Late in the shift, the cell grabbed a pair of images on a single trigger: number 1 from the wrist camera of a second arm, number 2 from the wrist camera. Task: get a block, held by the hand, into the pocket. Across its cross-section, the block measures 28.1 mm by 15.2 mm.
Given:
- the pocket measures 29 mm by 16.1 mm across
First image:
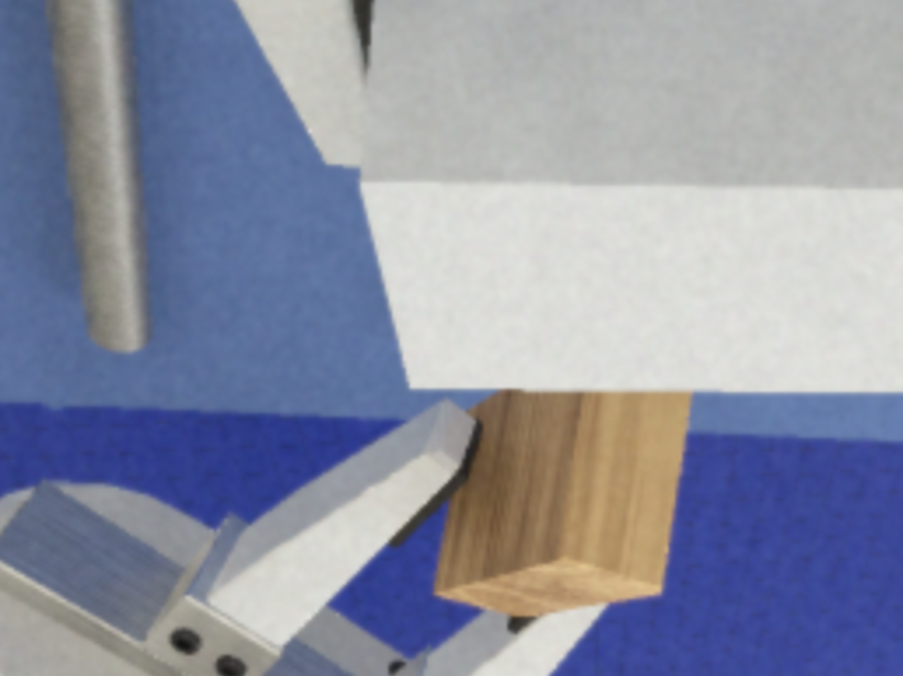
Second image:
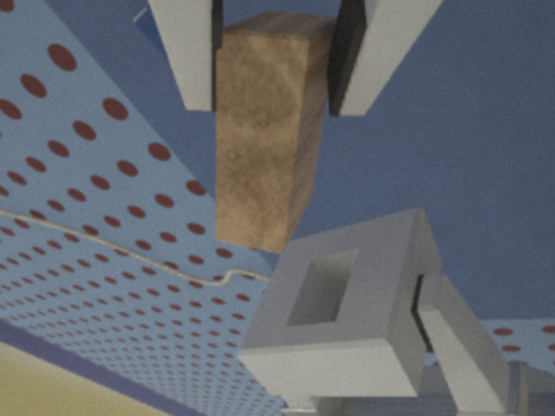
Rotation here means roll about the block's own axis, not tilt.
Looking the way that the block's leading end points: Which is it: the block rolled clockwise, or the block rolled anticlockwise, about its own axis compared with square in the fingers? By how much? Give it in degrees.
20° clockwise
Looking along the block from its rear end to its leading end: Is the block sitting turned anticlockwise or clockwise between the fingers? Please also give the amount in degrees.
20° clockwise
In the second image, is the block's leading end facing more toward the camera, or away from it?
Away
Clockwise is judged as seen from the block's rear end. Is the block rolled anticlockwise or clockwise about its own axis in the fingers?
Clockwise
